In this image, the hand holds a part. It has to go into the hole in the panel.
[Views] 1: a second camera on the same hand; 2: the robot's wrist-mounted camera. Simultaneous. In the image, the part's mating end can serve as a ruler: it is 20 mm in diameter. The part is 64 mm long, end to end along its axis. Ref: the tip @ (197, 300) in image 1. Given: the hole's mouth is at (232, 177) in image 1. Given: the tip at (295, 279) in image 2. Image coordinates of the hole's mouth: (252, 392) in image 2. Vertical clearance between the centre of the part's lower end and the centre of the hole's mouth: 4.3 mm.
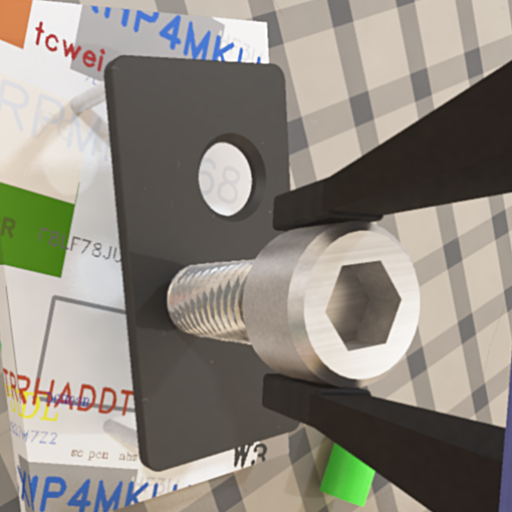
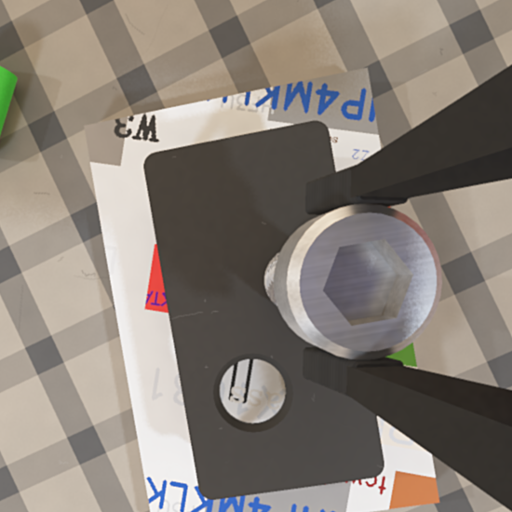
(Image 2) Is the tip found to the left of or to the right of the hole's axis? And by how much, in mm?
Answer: 12.6 mm right
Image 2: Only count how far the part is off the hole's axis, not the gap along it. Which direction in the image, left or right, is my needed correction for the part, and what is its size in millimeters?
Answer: Left, 12.6 mm
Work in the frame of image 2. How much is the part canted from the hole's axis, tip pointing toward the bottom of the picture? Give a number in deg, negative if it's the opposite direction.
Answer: -2
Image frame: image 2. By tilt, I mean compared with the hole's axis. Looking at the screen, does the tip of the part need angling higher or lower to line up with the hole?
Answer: Lower
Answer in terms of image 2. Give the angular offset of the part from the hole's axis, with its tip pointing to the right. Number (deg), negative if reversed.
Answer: -7
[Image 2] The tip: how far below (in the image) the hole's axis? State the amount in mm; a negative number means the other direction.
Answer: -35.3
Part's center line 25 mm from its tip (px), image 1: (247, 301)
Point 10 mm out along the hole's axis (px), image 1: (255, 173)
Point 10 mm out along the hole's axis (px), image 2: (253, 398)
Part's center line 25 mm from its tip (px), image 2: (316, 280)
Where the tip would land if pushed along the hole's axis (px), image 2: (294, 280)
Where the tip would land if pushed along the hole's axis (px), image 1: (188, 299)
